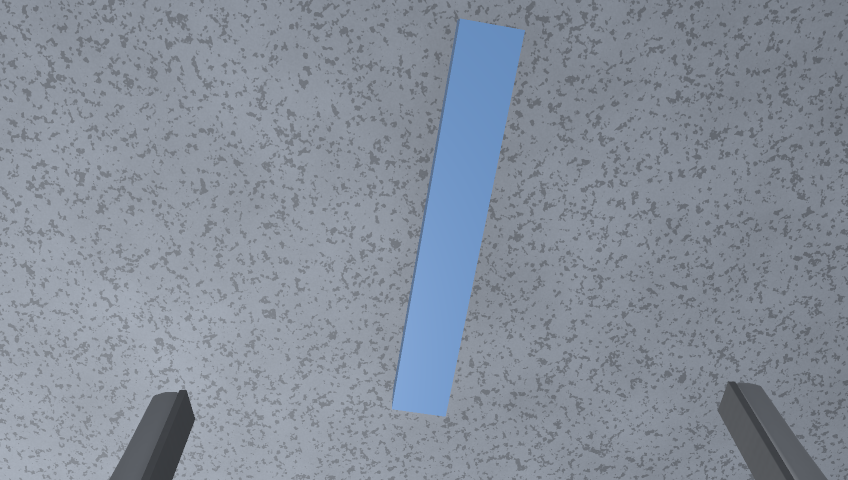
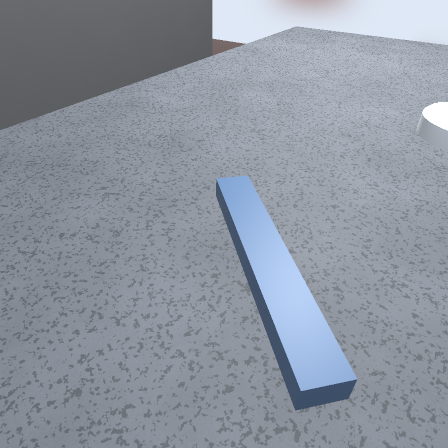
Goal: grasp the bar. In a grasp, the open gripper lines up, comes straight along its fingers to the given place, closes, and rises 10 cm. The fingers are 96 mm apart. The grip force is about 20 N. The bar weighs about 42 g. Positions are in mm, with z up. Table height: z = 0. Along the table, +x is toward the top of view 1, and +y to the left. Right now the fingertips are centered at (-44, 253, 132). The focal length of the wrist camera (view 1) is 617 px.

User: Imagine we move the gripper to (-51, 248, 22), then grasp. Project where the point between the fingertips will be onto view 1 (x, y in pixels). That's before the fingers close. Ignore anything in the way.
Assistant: (451, 248)

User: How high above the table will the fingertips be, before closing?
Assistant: 22 mm

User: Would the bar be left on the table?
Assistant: Yes

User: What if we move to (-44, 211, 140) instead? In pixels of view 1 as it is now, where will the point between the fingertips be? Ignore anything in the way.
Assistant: (707, 421)

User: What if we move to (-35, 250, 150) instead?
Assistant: (489, 415)
